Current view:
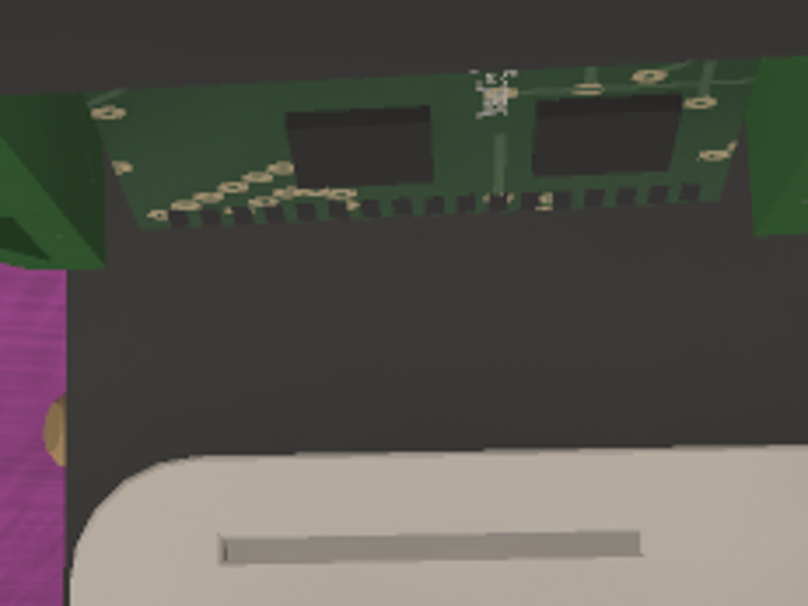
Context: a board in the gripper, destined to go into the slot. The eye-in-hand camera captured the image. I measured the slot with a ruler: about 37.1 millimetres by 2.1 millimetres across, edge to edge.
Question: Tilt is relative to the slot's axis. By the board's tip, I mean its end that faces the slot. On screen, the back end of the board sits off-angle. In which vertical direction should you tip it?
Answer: Up
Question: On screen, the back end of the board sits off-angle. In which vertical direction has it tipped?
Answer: Down
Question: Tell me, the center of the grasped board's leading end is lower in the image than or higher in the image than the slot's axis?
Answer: Higher
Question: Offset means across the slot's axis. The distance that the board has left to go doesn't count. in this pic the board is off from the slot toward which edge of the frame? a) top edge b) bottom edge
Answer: a
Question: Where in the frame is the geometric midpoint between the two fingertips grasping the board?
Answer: (423, 108)
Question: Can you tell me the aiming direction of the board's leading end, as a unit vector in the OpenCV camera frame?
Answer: [0.01, 0.22, 0.98]
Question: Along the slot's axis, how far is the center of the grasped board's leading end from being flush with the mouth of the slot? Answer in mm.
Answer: Can't tell exactly when looking along the axis: probably 53 to 78 mm. A look from the side would settle it.
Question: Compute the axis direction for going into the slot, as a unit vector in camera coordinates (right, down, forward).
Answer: [-0.03, 0.25, 0.97]
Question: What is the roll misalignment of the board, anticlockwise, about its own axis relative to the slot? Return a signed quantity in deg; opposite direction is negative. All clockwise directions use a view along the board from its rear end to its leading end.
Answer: 1
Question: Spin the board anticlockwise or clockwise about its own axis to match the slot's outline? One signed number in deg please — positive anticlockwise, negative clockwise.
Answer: -1
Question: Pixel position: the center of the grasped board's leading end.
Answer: (429, 204)
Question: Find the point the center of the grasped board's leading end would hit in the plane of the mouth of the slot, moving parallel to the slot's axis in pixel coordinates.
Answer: (412, 474)
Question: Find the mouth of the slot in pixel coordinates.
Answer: (432, 544)
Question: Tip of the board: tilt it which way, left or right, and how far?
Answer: 2° to the left
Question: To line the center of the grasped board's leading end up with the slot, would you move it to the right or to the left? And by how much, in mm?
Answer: Right, 1.8 mm
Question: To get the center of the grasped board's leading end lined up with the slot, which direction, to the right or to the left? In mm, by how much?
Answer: Right, 1.8 mm
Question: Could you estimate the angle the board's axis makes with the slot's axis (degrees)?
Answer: 3 degrees
